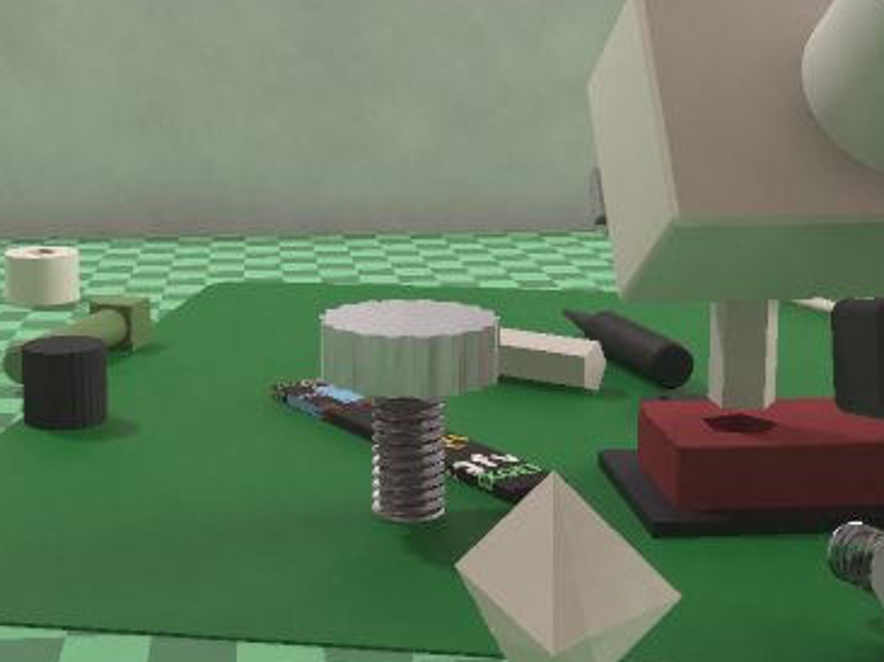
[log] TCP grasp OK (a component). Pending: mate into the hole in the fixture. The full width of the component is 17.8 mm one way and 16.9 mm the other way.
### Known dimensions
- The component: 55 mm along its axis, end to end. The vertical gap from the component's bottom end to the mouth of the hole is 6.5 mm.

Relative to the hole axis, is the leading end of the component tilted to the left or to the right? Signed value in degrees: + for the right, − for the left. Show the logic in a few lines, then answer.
Leading end at x=741, y=402
20 mm back along its center line: x=744, y=330
If it were straight, that would be at x=744, y=330
The difference has a component of 0.0 px to the left
At about 3.79 px/mm, that's 0.0 / 3.79 = 0.0 mm
Its top leans asin(0.0 / 20) = 0° that way
Final answer: 0
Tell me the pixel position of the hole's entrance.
x=739, y=423
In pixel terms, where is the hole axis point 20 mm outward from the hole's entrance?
x=742, y=352
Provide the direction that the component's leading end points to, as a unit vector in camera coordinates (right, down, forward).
[0.00, 0.99, 0.16]
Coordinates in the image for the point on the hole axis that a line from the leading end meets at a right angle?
x=740, y=400
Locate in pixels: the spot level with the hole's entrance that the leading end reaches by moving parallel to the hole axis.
x=740, y=425
